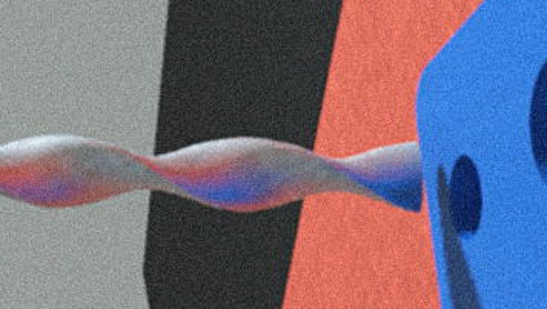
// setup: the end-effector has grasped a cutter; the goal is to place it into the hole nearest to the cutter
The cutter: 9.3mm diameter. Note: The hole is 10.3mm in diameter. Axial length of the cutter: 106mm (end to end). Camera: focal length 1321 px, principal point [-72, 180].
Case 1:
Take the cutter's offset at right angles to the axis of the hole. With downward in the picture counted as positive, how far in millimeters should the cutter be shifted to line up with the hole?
+3 mm

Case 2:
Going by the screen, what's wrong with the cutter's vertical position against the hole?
It's high

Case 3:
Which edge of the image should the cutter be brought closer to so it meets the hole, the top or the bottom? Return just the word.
bottom

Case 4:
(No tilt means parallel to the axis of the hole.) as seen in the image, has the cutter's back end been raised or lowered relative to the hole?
it's been raised.

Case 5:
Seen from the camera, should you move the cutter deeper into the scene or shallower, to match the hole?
Shallower

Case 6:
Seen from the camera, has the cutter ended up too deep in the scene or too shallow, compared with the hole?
Too deep

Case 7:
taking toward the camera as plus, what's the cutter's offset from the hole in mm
-8 mm
